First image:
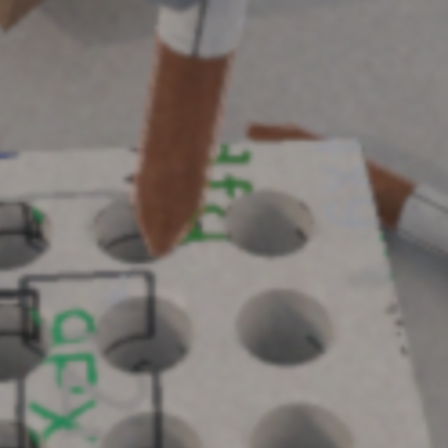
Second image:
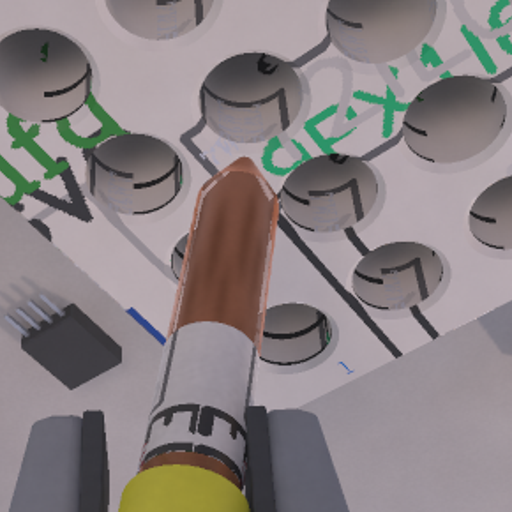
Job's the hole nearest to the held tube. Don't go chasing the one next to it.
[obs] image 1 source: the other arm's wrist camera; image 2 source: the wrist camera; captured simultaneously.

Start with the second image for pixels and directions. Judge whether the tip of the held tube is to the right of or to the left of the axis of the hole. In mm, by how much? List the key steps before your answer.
Tip at (244, 165), hole at (251, 103)
Gap along the axis ≈ 12.7 mm
Pushed straight in, it lands at (237, 96)
Its miss has a component of 12.6 px to the left
Scale that way ≈ 9.01 px/mm
Offset = 12.6 / 9.01 = 1.4 mm
Final answer: Left, 1.4 mm
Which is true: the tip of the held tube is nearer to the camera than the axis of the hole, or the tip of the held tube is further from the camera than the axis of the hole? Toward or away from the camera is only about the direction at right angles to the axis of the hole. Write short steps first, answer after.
The second image: tip at (244, 165), hole at (251, 103)
The first image: tip at (158, 252), hole at (144, 329)
Let g be the gap along the axis, d the offset away from the second image's camera, and s the offset to the right in the second image
s ≈ -1.4 mm
In the second image it looks 6.0 mm out along the axis: 0.55 g + 0.83 d + 0.01 s = 6.0
In the first image it looks 1.7 mm across the axis (right is positive): -0.89 d - 0.46 s = 1.7
Solving: g = 12.7 mm, d = -1.2 mm
Final answer: Nearer
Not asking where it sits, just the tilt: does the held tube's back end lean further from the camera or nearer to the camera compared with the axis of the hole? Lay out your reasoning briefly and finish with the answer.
Tip at (244, 165)
30 mm back along its center line: (211, 356)
If it were straight, that would be at (264, 371)
The difference has a component of 17.6 px nearer to the camera
At about 8.03 px/mm, that's 17.6 / 8.03 = 2.2 mm
Its back end leans asin(2.2 / 30) = 4° that way, so its tip points further from the camera
Final answer: Nearer
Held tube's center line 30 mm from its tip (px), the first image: (197, 35)
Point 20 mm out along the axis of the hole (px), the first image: (143, 212)
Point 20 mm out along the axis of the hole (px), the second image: (263, 216)
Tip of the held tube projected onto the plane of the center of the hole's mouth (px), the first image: (158, 324)
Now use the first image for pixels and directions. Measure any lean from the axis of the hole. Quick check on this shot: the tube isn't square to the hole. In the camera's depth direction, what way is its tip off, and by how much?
Toward the camera, 6°
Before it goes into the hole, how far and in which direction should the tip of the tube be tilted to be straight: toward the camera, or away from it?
6° away from the camera
